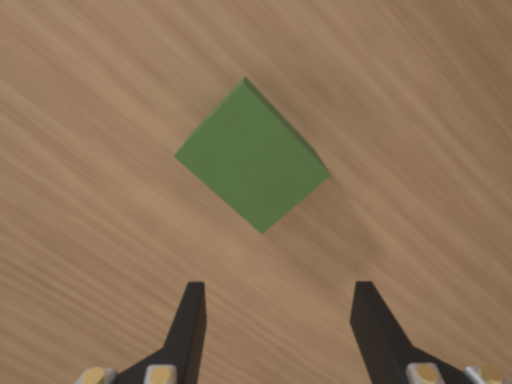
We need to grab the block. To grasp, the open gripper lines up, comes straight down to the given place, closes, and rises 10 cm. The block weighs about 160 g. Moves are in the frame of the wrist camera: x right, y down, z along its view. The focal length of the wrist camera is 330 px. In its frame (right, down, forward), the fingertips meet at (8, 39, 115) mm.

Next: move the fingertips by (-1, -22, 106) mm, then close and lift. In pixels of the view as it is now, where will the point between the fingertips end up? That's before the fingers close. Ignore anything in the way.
(266, 216)

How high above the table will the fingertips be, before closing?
22 mm

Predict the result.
It slips out as the fingers close.

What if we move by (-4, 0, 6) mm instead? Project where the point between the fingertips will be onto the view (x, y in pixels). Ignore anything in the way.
(268, 297)

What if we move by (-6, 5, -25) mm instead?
(264, 350)
